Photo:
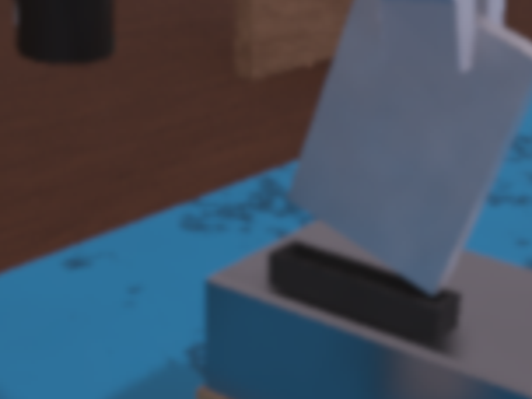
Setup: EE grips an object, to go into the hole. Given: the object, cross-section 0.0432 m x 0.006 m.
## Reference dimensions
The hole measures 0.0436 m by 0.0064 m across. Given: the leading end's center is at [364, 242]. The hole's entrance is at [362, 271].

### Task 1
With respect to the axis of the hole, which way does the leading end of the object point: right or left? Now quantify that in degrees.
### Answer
15 degrees left
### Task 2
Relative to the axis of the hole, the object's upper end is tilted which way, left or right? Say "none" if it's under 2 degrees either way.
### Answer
Right
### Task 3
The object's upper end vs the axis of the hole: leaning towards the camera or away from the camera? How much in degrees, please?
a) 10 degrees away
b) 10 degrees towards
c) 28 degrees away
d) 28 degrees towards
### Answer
b
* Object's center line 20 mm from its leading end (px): [392, 172]
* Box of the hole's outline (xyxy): [280, 243, 449, 302]
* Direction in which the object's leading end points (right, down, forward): [-0.31, 0.76, 0.57]
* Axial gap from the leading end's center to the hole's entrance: 7.7 mm
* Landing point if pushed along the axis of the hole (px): [362, 271]
